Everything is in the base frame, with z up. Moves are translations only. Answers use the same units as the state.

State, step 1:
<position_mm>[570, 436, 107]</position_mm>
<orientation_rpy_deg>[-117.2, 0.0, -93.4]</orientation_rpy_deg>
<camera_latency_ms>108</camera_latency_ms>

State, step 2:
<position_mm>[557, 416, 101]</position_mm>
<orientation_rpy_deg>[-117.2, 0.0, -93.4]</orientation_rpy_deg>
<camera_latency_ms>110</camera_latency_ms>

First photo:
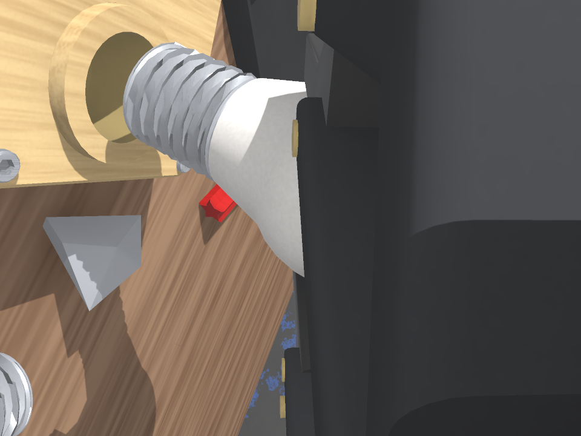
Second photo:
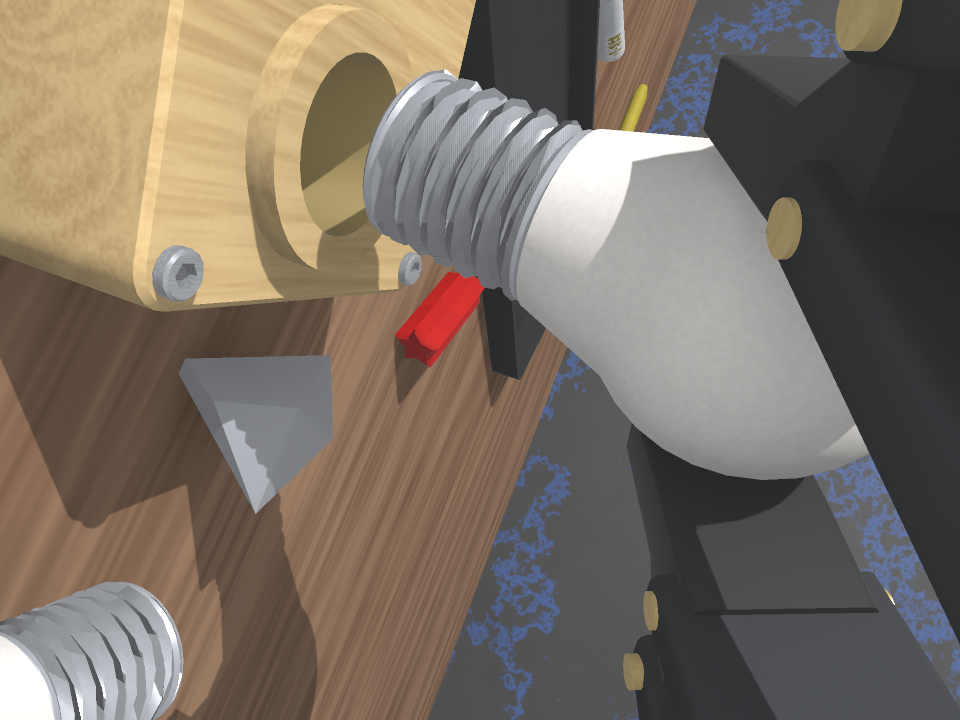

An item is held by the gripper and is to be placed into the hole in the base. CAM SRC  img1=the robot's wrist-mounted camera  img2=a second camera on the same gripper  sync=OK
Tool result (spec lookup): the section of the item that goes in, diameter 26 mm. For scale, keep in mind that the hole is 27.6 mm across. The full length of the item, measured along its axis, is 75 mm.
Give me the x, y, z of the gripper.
[557, 416, 101]
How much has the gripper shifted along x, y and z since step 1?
[-13, -20, -6]
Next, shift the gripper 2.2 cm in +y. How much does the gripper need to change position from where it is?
[0, 22, 0]
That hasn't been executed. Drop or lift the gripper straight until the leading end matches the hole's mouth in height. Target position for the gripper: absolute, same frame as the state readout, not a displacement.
[557, 416, 91]
